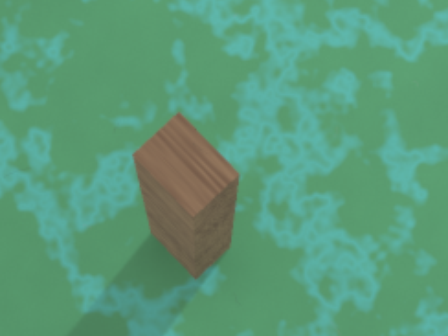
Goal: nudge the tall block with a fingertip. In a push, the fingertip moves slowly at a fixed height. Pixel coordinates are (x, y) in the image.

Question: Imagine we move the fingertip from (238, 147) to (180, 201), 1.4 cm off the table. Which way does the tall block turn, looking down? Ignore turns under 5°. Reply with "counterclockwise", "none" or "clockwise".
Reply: counterclockwise
